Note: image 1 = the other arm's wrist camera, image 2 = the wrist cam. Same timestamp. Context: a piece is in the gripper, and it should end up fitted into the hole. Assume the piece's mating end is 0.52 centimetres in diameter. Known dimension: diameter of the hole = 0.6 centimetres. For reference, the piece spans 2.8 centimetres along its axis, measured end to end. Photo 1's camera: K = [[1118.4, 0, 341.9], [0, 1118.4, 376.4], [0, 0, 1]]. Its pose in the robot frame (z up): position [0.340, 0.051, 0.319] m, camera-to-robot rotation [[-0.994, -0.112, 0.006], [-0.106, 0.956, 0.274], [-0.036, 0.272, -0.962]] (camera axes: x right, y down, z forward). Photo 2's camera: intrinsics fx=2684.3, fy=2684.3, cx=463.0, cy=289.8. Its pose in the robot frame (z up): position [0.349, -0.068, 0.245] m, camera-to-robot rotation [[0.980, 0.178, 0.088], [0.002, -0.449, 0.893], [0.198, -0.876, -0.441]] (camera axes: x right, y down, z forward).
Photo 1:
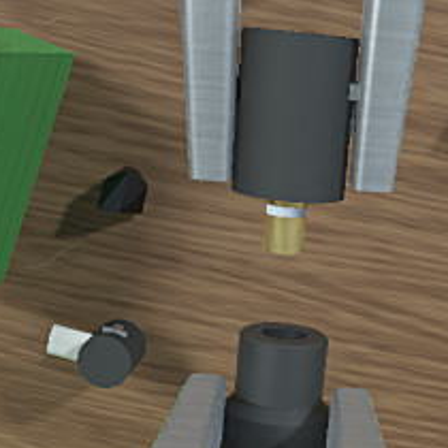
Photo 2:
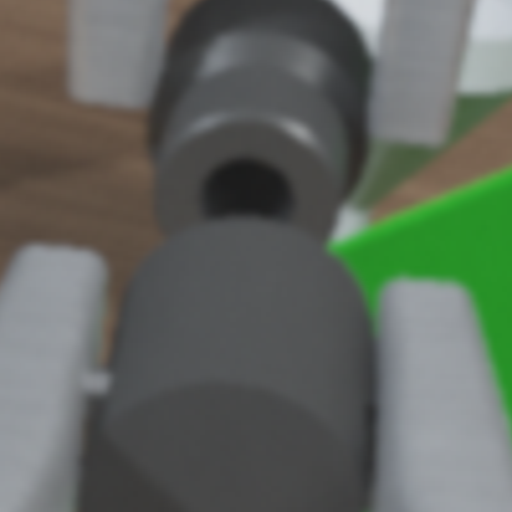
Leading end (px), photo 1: (283, 250)
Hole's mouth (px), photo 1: (284, 333)
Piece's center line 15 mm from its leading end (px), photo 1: (292, 136)
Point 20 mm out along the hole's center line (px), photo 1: (298, 186)
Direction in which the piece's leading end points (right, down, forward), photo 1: [-0.10, 0.95, 0.30]
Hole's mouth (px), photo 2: (247, 201)
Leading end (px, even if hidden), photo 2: (253, 278)
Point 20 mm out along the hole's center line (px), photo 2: (222, 343)
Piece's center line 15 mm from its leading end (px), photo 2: (237, 394)
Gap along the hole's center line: 11 mm
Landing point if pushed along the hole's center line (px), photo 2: (265, 202)
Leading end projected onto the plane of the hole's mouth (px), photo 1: (275, 332)

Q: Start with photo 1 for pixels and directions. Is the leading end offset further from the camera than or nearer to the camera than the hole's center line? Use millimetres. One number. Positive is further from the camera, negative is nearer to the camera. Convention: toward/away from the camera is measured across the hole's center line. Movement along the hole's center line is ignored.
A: 0

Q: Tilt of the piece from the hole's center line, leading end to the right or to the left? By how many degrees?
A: 0.6° right

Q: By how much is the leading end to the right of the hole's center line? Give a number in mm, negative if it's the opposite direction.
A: -1
